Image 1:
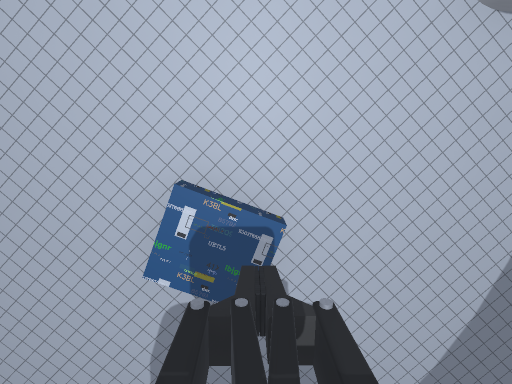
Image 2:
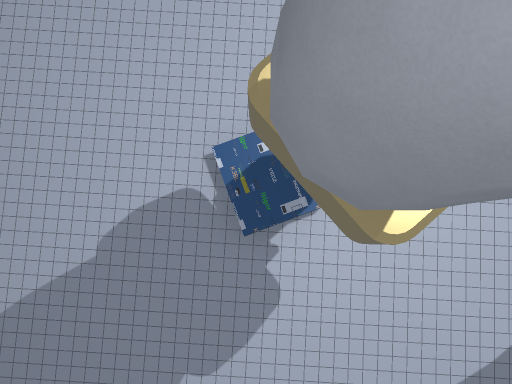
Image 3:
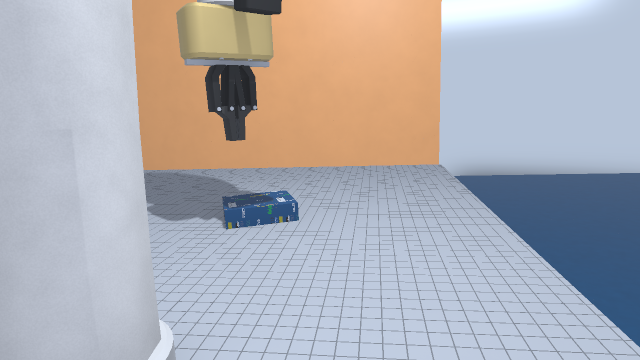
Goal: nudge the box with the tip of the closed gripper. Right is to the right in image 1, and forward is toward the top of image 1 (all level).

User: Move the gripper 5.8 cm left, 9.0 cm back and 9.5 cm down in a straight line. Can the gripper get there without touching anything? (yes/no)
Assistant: yes
